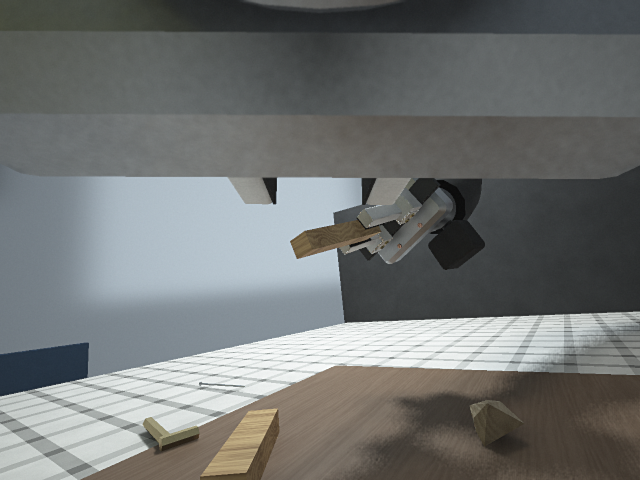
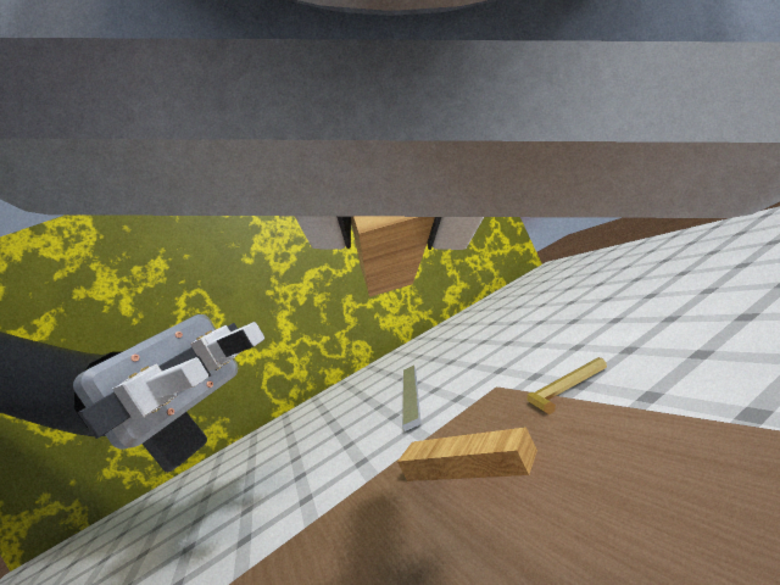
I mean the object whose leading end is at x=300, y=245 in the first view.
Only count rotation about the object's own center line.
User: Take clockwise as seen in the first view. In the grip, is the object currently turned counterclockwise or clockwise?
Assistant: clockwise

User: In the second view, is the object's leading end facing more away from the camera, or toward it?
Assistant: away

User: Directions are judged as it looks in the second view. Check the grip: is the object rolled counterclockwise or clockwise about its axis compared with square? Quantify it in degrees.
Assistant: counterclockwise, 17.1°

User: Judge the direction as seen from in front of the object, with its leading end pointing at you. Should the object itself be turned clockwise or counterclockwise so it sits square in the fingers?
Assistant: counterclockwise

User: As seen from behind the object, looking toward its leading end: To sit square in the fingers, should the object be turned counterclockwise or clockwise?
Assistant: clockwise
